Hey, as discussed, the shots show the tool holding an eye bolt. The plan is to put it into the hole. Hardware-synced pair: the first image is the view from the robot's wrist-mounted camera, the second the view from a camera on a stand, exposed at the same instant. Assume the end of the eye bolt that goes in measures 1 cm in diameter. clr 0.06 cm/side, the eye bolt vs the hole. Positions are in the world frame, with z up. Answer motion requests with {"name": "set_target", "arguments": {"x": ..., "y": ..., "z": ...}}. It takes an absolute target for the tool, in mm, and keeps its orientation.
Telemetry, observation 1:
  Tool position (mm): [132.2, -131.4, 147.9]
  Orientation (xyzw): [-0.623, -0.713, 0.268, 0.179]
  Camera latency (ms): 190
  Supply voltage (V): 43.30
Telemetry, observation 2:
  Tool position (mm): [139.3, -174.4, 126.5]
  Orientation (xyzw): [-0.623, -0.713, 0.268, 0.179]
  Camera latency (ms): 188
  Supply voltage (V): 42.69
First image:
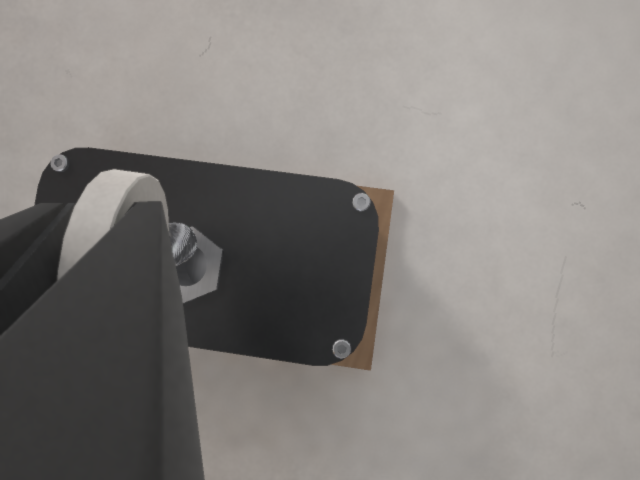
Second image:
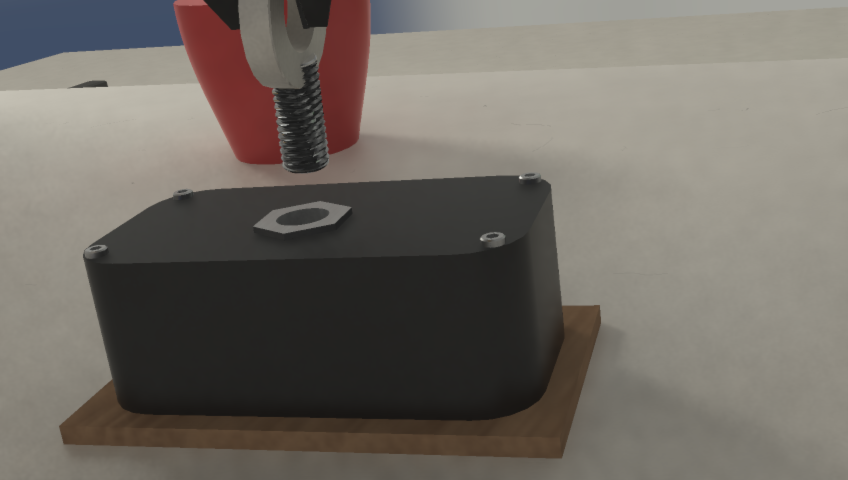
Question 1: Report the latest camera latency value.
188 ms
